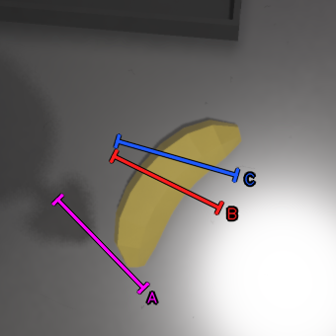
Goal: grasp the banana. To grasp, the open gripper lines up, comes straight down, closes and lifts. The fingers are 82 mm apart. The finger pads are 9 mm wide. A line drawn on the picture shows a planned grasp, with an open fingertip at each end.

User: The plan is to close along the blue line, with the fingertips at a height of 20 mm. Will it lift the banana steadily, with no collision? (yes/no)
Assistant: no
